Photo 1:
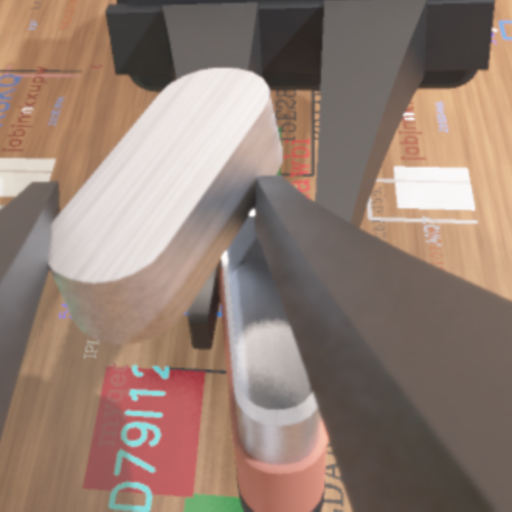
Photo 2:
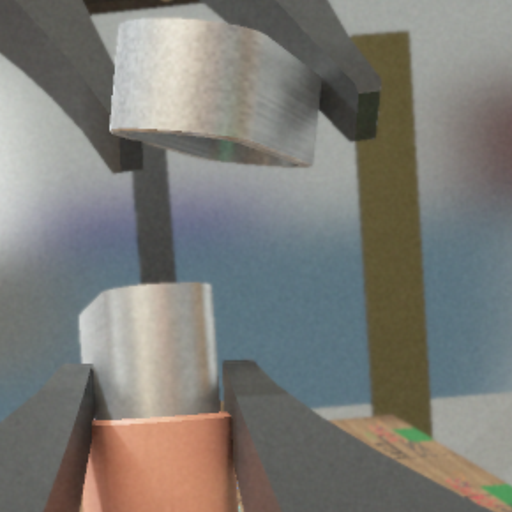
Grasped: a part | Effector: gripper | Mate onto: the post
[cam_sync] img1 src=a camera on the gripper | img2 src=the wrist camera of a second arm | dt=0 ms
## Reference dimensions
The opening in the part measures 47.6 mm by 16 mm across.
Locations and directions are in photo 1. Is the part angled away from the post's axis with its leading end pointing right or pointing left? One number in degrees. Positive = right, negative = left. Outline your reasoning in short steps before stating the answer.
Leading end at (182, 225)
10 mm back along its center line: (168, 182)
If it were straight, that would be at (176, 190)
The difference has a component of 8.1 px left
At about 6.13 px/mm, that's 8.1 / 6.13 = 1.3 mm
Its tail end leans asin(1.3 / 10) = 7° that way, so its leading end points right
Answer: 7

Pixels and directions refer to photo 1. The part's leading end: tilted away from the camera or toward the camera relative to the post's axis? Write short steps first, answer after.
Leading end at (182, 225)
10 mm back along its center line: (168, 182)
If it were straight, that would be at (176, 190)
The difference has a component of 9.5 px away from the camera
At about 4.84 px/mm, that's 9.5 / 4.84 = 2.0 mm
Its tail end leans asin(2.0 / 10) = 12° that way, so its leading end points toward the camera
Answer: toward

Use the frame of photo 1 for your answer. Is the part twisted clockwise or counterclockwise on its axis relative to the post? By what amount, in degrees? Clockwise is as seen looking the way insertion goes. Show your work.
Across its leading end, its midline runs from (133, 214) to (235, 238)
Matched to the post, that would run from (124, 236) to (242, 214)
So it's rolled about 31° clockwise
Answer: 31° clockwise

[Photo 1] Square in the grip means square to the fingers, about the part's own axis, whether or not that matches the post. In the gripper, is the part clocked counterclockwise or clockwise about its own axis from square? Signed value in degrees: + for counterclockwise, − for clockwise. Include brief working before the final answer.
Across its leading end, its midline runs from (133, 214) to (235, 238)
Square in the fingers, that would run from (124, 237) to (242, 213)
So it's rolled about 32° clockwise
Answer: -32

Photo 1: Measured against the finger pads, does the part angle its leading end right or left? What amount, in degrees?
13° right

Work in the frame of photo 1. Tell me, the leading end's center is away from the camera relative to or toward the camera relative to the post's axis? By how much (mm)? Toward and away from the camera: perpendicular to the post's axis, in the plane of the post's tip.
3.8 mm away

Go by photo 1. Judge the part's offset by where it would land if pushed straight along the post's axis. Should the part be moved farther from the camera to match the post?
No

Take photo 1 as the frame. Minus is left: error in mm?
-13.5 mm
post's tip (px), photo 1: (267, 304)
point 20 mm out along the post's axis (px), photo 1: (264, 243)
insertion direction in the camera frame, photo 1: [0.12, 0.65, 0.75]
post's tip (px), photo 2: (138, 302)
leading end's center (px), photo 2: (220, 151)
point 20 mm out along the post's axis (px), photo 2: (129, 172)
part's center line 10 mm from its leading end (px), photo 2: (227, 84)
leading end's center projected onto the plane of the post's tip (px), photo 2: (231, 295)
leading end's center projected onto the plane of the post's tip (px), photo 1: (193, 293)
